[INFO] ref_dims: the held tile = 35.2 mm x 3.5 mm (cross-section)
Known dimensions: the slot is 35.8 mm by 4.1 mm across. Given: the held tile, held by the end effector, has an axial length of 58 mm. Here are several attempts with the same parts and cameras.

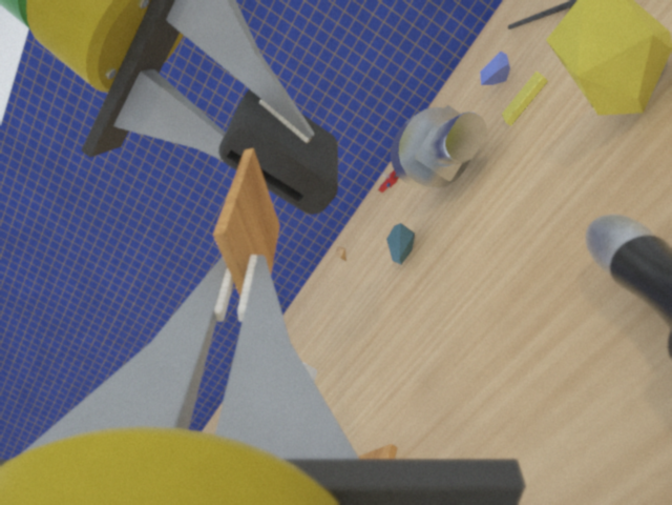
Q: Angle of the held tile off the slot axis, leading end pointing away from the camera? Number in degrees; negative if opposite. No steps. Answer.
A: 0
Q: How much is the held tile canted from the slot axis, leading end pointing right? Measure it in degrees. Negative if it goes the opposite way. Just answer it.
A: 0
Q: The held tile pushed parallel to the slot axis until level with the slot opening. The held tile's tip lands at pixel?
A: (266, 176)
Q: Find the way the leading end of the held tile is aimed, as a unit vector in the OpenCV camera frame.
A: [0.01, -0.58, 0.82]
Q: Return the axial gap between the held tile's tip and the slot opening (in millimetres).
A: 11.4 mm

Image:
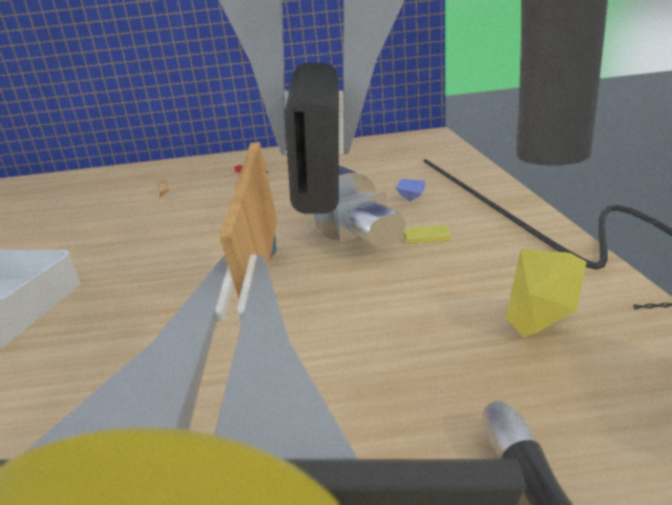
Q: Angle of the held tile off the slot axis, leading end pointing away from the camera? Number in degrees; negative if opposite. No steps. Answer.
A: -2
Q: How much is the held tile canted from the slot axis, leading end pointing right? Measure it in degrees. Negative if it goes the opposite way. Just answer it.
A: 1
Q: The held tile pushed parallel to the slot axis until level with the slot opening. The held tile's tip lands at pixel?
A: (267, 170)
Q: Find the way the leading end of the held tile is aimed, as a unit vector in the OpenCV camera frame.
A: [0.02, -0.62, 0.78]
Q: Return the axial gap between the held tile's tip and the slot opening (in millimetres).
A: 10.8 mm

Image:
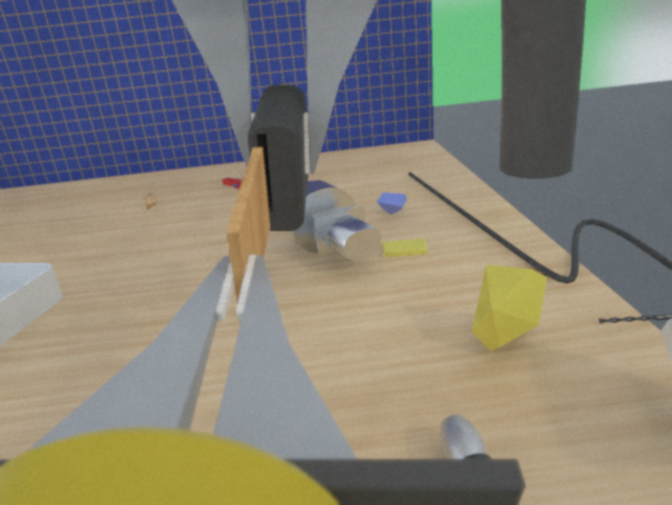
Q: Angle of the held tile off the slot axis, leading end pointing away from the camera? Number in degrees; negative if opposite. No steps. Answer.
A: 0
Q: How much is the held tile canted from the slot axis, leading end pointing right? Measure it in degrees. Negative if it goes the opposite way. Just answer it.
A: 0
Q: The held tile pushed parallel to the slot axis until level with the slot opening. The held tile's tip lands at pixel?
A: (265, 175)
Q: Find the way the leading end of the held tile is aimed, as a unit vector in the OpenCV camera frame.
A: [0.00, -0.58, 0.81]
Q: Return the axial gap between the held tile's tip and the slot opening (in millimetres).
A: 11.9 mm

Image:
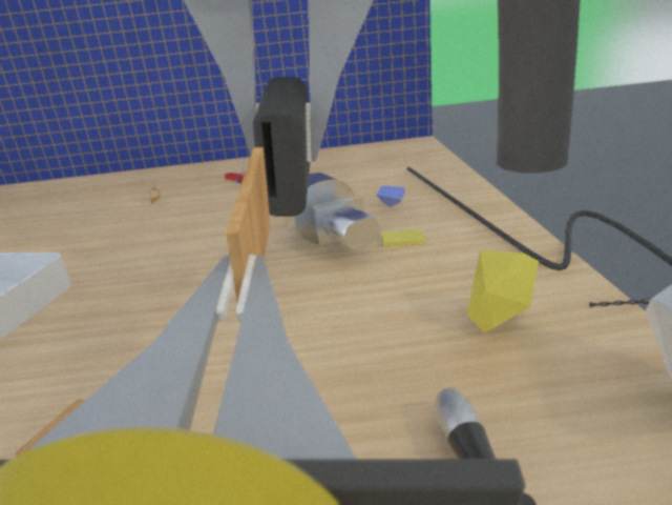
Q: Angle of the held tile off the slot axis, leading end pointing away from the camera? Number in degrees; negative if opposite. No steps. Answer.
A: 0
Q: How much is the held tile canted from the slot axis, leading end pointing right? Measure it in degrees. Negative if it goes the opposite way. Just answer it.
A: 0
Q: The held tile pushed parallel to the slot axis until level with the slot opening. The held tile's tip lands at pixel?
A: (269, 161)
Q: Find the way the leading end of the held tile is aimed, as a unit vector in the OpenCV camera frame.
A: [0.00, -0.58, 0.81]
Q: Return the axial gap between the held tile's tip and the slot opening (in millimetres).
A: 25.2 mm

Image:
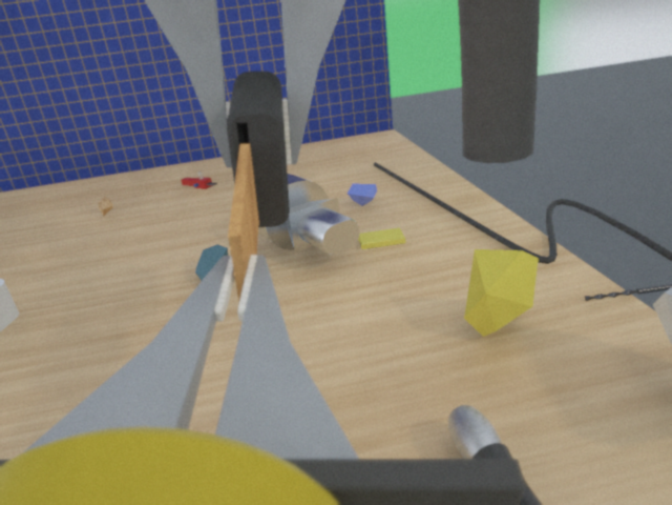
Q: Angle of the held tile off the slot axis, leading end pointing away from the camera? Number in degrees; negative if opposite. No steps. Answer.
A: -2
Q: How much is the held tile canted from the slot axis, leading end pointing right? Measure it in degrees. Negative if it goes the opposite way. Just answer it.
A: 1
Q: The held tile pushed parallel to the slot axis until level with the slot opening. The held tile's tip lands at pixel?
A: (250, 183)
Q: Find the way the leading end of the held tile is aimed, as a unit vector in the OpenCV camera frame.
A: [-0.09, -0.61, 0.79]
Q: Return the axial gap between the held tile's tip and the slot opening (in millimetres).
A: 1.0 mm

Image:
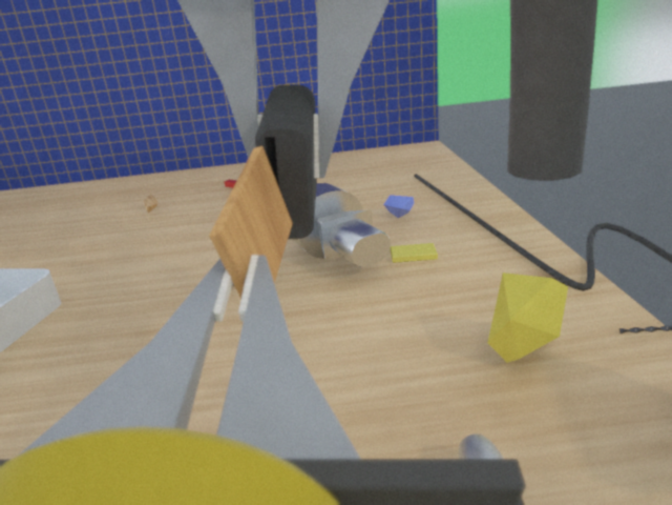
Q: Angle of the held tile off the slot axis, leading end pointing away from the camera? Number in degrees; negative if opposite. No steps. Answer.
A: -2
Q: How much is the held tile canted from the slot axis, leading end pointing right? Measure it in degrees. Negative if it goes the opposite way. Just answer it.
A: 5
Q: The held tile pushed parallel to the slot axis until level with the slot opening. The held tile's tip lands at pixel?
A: (274, 186)
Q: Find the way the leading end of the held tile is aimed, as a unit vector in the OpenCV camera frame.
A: [0.09, -0.59, 0.80]
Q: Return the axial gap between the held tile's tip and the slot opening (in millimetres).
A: 0.9 mm

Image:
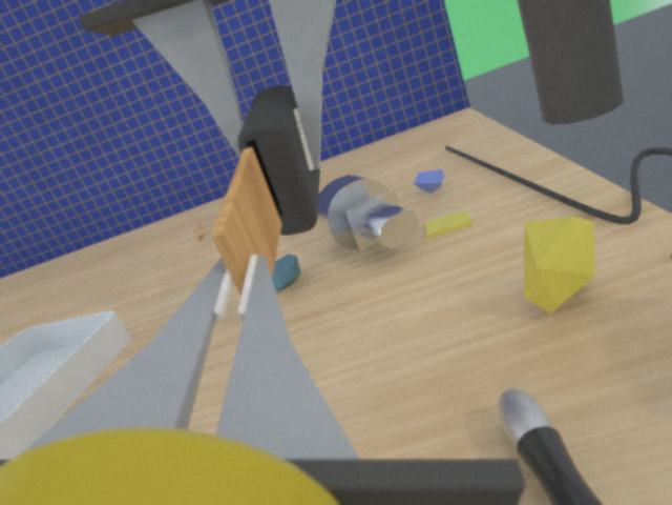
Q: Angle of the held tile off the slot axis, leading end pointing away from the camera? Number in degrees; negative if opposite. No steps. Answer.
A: 0
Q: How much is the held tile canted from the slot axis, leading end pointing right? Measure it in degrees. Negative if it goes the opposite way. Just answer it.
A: 0
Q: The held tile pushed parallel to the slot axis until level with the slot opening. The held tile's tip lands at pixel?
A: (265, 180)
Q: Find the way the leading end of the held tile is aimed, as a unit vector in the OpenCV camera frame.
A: [0.01, -0.59, 0.81]
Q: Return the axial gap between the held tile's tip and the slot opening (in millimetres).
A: 7.0 mm

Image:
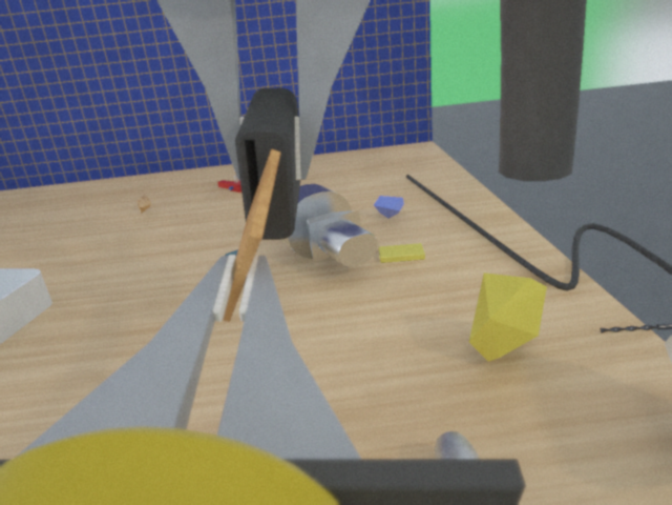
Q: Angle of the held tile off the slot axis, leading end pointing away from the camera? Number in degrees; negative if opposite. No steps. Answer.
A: 0
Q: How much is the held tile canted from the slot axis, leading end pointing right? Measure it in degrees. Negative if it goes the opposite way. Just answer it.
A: 0
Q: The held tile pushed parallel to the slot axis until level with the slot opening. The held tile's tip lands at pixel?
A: (263, 185)
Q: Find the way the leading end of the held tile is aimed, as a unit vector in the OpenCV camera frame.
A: [0.00, -0.58, 0.81]
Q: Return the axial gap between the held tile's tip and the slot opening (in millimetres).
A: 3.4 mm
